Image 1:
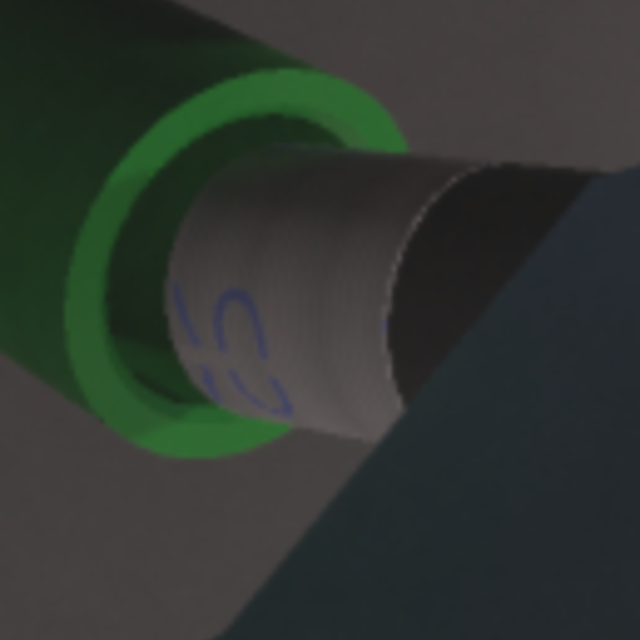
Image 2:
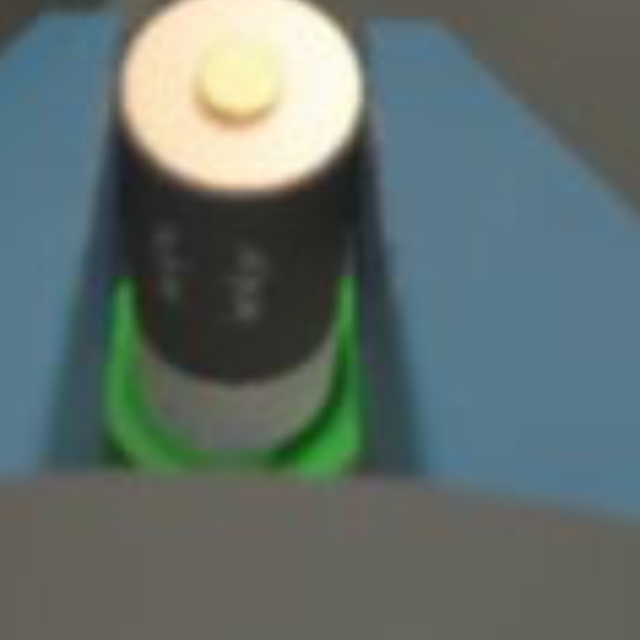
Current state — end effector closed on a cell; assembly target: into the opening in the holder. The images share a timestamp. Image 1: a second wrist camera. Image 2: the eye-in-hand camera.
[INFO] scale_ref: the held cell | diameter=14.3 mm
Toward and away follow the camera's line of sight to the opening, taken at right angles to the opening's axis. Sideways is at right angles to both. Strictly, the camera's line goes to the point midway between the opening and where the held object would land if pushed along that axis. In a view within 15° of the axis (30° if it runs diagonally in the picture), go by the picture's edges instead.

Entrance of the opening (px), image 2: [240, 367]
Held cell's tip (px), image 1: [276, 279]
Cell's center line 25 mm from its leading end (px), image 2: [236, 246]
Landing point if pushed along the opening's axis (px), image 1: [239, 258]
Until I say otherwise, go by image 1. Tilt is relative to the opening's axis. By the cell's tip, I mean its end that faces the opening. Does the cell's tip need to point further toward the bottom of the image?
No
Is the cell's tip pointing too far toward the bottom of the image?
Yes
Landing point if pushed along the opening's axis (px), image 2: [226, 372]
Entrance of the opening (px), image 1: [253, 266]
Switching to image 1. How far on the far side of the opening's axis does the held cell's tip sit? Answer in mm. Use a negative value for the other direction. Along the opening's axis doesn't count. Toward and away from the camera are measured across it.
-1
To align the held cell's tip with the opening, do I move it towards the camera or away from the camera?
Away
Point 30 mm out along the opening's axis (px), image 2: [315, 309]
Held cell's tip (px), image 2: [233, 367]
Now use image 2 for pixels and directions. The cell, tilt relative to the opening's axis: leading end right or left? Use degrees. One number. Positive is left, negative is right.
-8
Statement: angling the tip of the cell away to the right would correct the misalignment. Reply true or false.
false
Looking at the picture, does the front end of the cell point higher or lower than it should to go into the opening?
lower
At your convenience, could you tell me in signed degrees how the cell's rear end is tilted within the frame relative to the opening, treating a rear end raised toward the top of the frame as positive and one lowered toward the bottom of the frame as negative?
+12°
